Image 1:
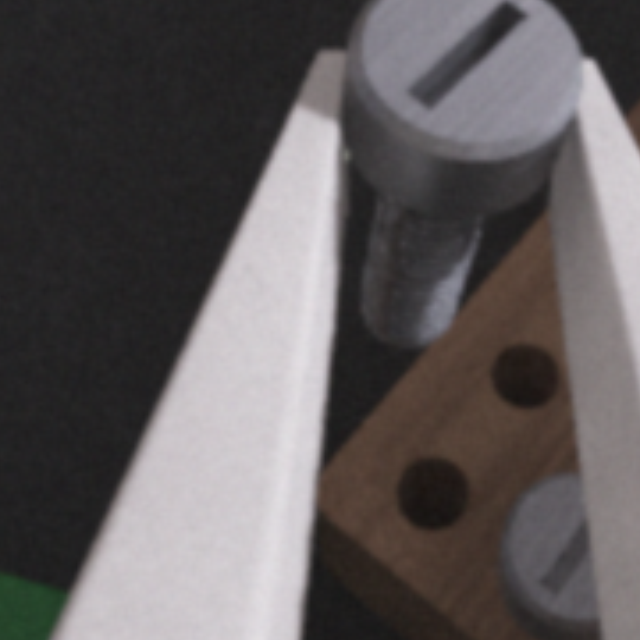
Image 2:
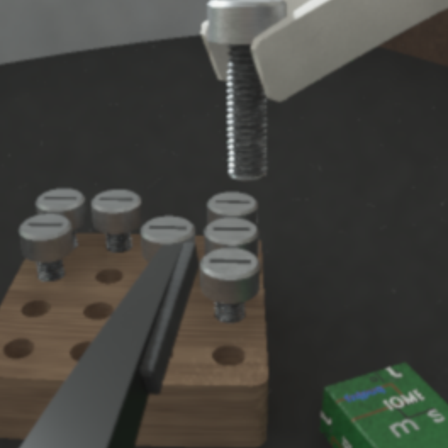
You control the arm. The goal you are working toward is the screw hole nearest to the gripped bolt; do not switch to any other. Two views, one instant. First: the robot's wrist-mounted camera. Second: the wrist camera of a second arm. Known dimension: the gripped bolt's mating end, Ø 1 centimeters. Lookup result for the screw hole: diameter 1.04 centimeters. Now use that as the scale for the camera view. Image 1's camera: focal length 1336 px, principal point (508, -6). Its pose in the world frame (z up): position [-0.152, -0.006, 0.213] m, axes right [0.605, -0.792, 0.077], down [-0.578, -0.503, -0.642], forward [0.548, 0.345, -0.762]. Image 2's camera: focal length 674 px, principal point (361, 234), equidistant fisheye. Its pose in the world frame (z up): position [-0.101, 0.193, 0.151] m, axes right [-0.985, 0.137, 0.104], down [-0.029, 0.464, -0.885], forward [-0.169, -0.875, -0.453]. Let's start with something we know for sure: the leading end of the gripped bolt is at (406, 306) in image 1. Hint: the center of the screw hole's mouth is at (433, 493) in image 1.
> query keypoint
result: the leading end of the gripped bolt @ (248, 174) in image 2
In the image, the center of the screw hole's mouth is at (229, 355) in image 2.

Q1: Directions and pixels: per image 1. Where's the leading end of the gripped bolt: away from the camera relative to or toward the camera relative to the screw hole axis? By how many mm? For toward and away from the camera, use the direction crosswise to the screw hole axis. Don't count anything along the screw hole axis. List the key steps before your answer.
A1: Image 1: lower end at (406, 306), screw hole at (433, 493)
Image 2: lower end at (248, 174), screw hole at (229, 355)
Let g be the gap along the axis, d the offset away from image 1's camera, and s the offset to the right in image 1
s ≈ -4.6 mm
In image 1 it looks 17.9 mm out along the axis: 0.34 g + 0.94 d + 0.03 s = 17.9
In image 2 it looks 45.5 mm out along the axis: 0.79 g - 0.35 d + 0.51 s = 45.5
Solving: g = 59.5 mm, d = -2.3 mm
=> Toward, 2.3 mm
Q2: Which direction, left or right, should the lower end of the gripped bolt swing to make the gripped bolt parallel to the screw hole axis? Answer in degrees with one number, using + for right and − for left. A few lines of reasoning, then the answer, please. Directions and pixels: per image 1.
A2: Lower end at (406, 306)
30 mm back along its center line: (445, 149)
If it were straight, that would be at (413, 146)
The difference has a component of 32.1 px right
At about 11.48 px/mm, that's 32.1 / 11.48 = 2.8 mm
Its rear end leans asin(2.8 / 30) = 5° that way, so its lower end points left
=> 5
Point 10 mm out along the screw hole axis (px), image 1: (435, 466)
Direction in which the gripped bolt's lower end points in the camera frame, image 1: [-0.17, 0.63, 0.76]
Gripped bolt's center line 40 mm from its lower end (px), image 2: (247, 17)
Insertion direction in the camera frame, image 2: [-0.10, 0.89, 0.45]
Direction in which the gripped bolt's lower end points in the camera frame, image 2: [-0.04, 0.92, 0.39]
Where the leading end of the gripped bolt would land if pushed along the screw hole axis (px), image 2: (243, 360)
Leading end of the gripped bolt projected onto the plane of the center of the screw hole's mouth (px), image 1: (398, 506)
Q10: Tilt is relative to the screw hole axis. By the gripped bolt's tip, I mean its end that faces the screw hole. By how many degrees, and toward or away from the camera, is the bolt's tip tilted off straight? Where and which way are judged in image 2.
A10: 4 degrees, toward the camera.
